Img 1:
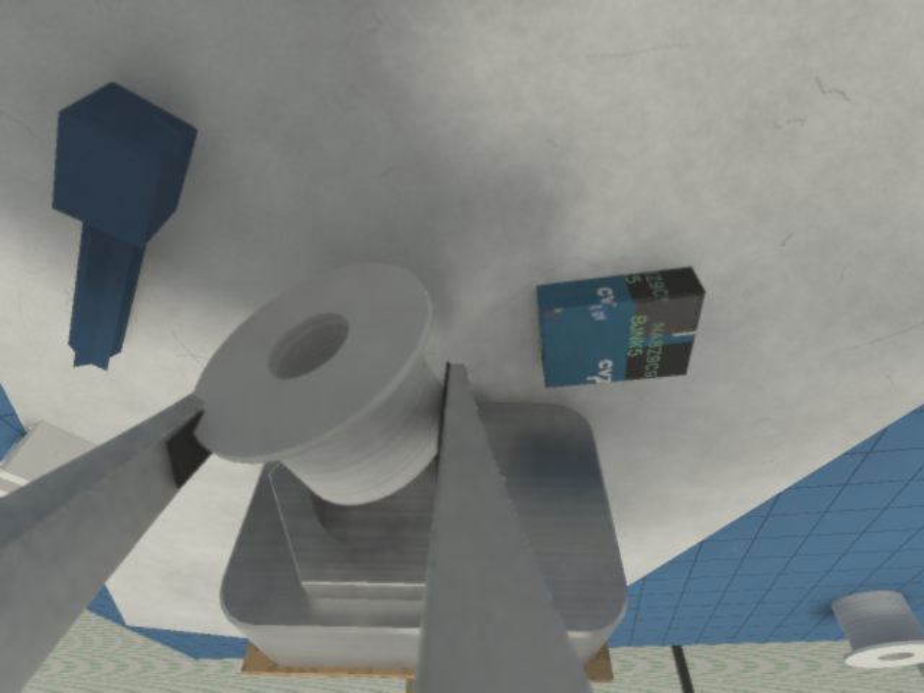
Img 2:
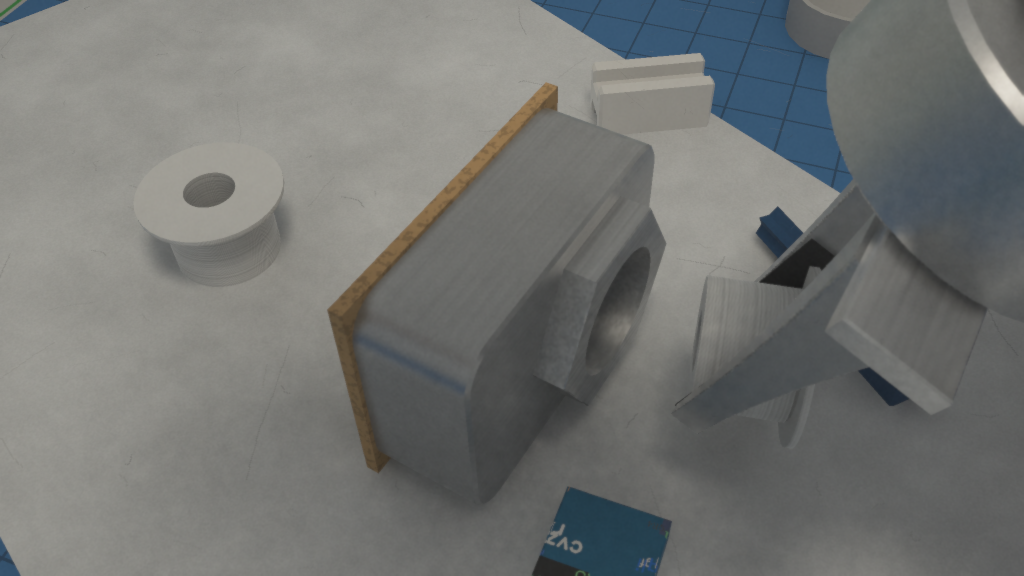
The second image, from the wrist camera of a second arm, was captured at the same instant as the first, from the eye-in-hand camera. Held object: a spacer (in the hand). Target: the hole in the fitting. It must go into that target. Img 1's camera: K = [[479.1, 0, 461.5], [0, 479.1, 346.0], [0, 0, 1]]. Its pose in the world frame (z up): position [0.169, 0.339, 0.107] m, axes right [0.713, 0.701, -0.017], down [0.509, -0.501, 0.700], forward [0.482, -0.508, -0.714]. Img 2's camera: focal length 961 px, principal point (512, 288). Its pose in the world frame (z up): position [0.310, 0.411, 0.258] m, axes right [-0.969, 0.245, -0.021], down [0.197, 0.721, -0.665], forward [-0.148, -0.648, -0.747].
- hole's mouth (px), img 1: (386, 476)
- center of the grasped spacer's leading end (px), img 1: (375, 429)
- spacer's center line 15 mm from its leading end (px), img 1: (344, 390)
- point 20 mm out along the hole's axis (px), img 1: (378, 434)
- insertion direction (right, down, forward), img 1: [0.00, 0.71, 0.70]
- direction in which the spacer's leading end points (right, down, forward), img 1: [0.33, 0.68, 0.65]
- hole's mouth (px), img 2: (618, 311)
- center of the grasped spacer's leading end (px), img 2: (697, 340)
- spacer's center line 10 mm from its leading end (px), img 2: (732, 346)
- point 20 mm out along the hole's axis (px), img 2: (680, 338)
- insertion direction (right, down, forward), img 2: [-0.85, -0.38, 0.36]
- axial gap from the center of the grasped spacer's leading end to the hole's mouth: 25.2 mm
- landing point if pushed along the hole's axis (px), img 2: (619, 307)
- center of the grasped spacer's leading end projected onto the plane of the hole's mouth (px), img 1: (386, 483)
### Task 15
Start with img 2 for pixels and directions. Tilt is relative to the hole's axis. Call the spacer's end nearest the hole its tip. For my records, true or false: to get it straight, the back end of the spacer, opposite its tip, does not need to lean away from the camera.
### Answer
True
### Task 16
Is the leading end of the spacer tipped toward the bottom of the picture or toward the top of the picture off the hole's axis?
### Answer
down
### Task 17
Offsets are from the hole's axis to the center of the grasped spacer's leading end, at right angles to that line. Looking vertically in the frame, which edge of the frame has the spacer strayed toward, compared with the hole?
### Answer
The top edge
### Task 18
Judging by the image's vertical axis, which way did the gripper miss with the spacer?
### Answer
Up
